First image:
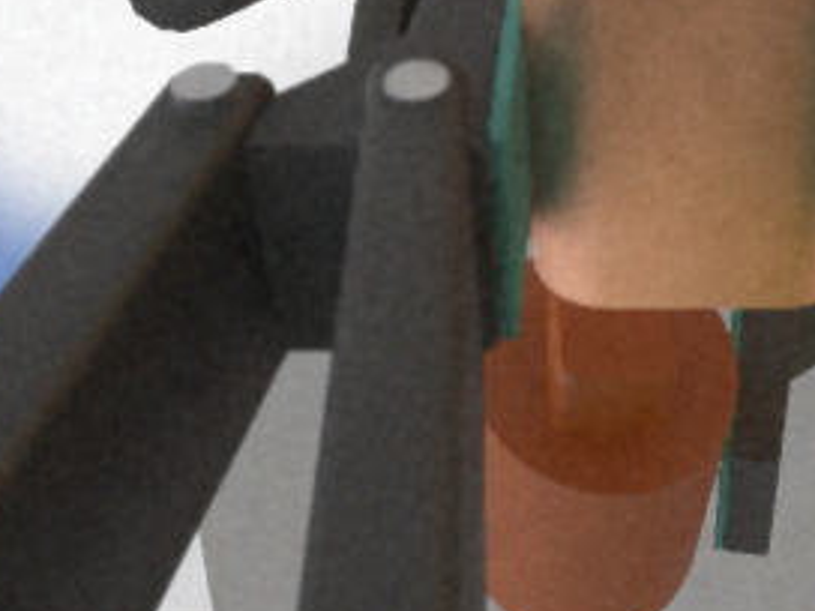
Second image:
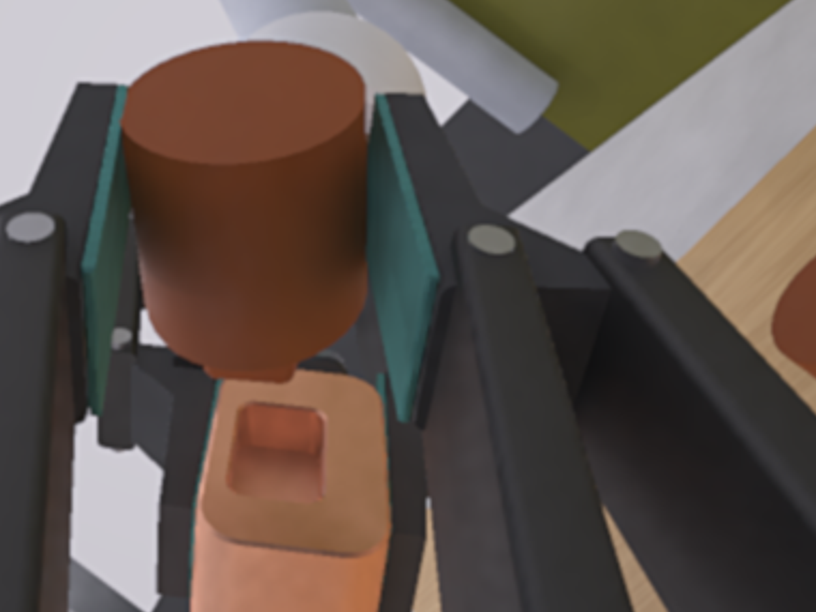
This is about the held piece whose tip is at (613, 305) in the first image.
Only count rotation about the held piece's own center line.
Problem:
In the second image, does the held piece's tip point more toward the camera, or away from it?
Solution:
Away
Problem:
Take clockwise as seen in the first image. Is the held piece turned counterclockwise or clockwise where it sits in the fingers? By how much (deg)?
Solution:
Counterclockwise, 12.1°
